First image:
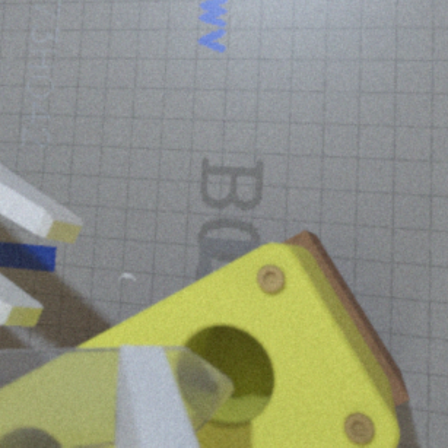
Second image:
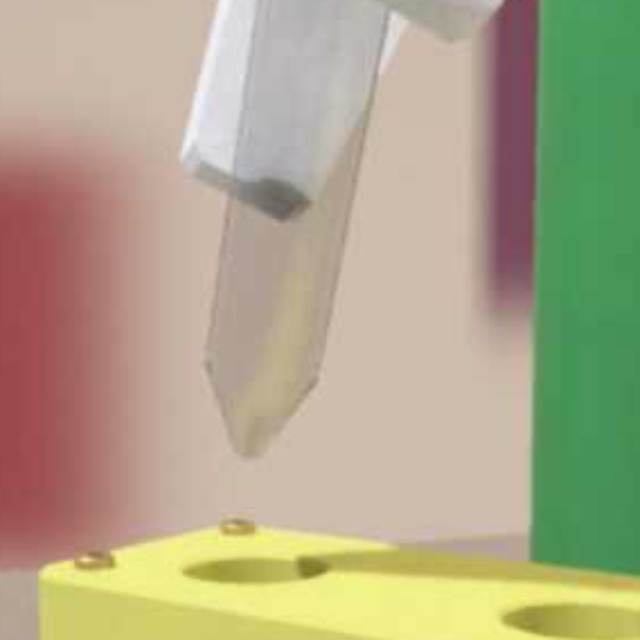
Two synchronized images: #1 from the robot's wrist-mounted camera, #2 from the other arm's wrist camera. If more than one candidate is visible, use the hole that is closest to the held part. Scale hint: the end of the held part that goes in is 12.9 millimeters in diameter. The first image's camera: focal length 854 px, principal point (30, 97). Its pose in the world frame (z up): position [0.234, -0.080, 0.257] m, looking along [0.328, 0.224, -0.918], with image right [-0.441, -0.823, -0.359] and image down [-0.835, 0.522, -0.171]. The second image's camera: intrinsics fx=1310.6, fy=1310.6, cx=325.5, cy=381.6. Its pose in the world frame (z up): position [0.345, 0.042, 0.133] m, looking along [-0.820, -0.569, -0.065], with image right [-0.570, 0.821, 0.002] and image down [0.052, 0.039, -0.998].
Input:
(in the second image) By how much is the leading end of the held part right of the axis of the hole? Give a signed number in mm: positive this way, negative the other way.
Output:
-1
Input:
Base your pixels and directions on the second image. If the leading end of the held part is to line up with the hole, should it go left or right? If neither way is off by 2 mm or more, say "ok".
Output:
ok
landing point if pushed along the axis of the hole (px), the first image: (236, 376)
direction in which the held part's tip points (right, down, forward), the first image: [0.75, 0.17, 0.64]
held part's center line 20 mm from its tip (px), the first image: (139, 393)
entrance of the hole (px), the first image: (224, 375)
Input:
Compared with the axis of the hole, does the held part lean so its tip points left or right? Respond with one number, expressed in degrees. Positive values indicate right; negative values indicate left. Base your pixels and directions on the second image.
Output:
-8
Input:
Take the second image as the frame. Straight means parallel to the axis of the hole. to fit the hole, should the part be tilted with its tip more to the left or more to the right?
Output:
right
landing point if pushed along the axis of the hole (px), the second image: (247, 564)
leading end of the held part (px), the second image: (247, 452)
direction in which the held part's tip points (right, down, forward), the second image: [-0.17, 0.85, 0.49]
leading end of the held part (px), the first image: (224, 387)
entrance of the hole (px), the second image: (254, 567)
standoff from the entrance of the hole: 13 mm
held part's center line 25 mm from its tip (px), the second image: (280, 258)
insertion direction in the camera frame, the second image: [0.00, 1.00, 0.06]
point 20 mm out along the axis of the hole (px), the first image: (204, 392)
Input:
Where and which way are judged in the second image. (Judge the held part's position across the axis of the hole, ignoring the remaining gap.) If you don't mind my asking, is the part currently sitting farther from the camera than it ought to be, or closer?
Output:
farther
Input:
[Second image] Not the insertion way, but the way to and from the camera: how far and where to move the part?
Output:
2 mm closer to the camera
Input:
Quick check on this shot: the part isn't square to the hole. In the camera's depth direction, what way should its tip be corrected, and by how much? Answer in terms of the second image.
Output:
Toward the camera, 27°
